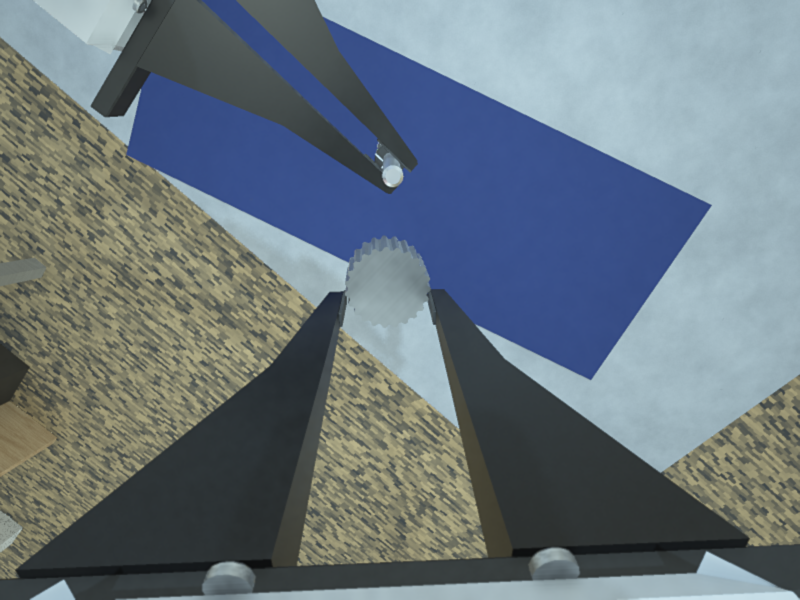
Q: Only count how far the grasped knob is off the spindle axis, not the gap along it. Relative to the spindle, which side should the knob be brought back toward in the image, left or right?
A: Right
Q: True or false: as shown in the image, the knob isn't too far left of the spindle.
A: False
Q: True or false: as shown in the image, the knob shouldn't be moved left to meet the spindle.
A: True
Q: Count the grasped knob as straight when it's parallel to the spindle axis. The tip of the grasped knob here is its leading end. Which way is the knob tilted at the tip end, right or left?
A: Left
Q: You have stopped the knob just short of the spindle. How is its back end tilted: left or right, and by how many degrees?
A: Right, 2°
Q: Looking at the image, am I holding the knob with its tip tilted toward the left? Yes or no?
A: Yes
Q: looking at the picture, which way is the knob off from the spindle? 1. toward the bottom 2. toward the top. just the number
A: 1
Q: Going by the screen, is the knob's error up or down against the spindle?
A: The error is down on the screen.
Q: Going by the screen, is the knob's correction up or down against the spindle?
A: The correction is up on the screen.
